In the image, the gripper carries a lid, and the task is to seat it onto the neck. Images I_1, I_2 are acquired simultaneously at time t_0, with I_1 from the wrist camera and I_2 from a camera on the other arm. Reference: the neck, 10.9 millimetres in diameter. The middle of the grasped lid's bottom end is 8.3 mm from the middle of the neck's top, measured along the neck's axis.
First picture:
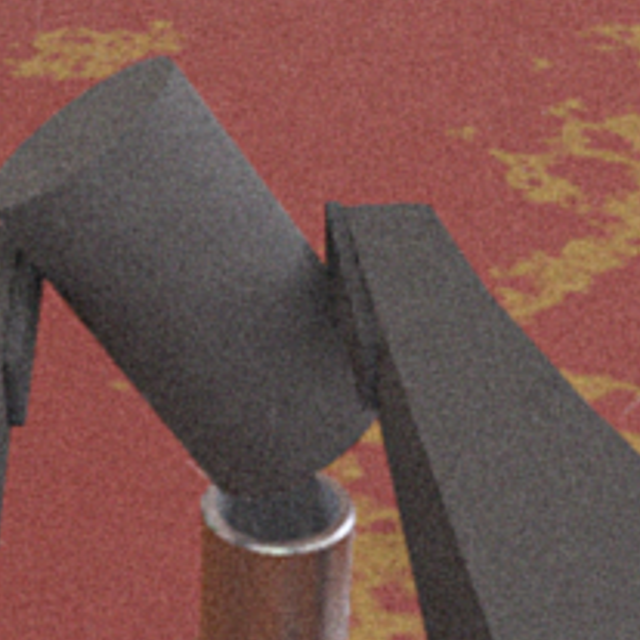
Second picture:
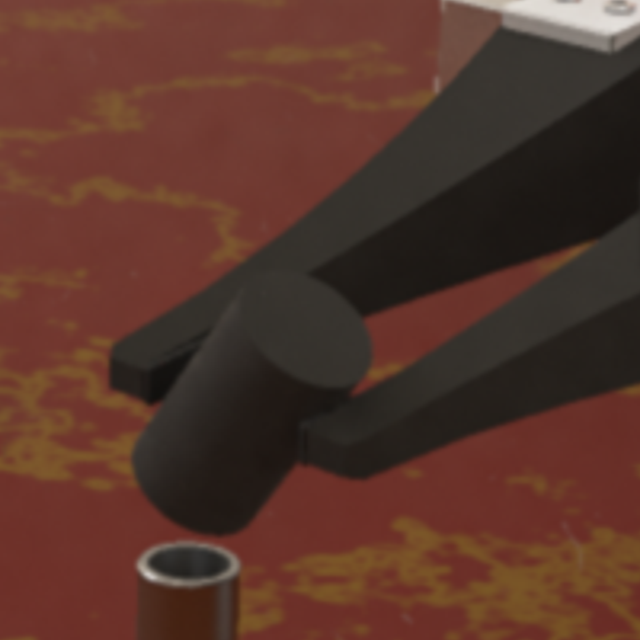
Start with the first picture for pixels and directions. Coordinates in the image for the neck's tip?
[277, 503]

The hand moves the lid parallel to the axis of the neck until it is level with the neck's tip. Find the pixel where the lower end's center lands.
[299, 522]

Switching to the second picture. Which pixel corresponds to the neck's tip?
[189, 562]

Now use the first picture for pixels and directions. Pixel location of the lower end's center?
[303, 421]

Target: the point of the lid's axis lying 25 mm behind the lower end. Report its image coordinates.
[83, 138]

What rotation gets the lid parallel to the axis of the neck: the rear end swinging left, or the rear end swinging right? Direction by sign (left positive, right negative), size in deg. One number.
-36

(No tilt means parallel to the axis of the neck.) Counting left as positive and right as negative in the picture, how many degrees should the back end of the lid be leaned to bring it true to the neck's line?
-36°

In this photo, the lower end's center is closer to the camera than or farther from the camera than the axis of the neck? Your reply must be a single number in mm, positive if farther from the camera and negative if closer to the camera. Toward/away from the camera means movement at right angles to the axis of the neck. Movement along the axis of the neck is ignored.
-2.0

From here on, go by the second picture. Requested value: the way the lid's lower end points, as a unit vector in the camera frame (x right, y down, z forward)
[-0.40, 0.64, 0.65]

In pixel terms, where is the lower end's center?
[194, 480]

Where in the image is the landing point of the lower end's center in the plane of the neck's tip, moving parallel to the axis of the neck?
[192, 553]

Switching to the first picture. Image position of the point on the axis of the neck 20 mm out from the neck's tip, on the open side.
[286, 253]

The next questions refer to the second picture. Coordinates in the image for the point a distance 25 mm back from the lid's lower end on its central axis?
[304, 331]

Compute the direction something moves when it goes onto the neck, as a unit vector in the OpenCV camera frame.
[-0.01, 0.95, 0.30]
